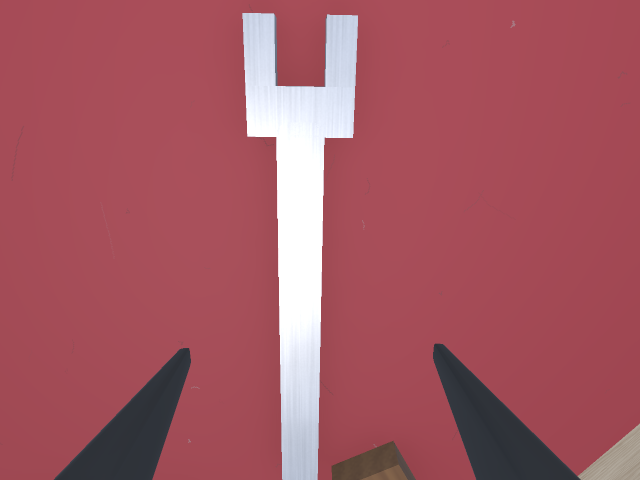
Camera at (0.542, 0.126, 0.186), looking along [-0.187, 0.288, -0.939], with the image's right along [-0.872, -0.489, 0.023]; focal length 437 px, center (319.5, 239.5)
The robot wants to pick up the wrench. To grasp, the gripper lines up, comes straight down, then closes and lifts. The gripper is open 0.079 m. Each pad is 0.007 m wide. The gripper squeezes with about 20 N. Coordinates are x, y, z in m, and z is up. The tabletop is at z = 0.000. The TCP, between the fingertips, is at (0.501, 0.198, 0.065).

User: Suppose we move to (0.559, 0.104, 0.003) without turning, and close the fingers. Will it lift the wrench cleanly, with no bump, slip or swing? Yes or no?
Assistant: No

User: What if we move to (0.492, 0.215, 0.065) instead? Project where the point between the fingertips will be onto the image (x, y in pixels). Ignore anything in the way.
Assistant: (313, 401)

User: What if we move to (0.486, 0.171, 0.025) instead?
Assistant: (376, 259)

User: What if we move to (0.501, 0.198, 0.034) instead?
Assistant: (311, 306)

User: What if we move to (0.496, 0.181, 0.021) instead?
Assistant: (341, 265)
